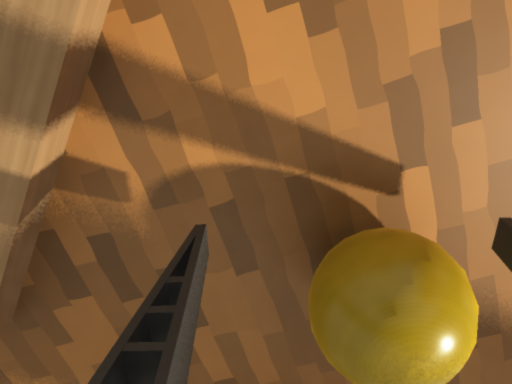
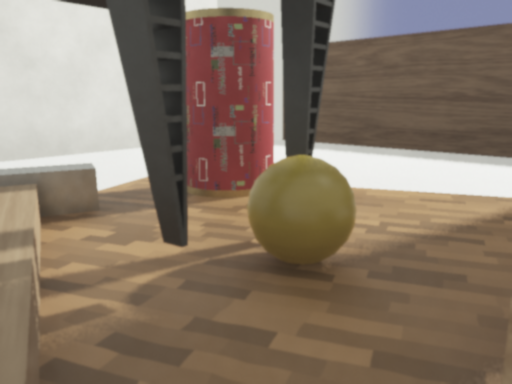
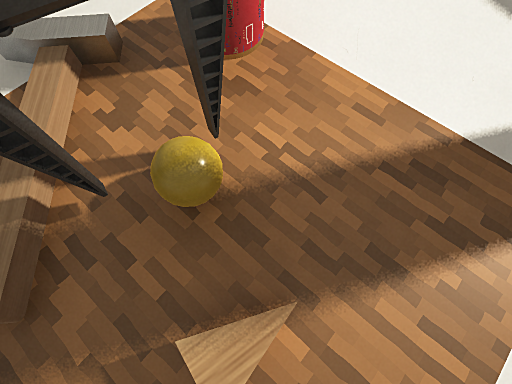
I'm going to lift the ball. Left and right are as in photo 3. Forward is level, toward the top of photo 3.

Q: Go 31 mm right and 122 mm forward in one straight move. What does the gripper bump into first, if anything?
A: The can
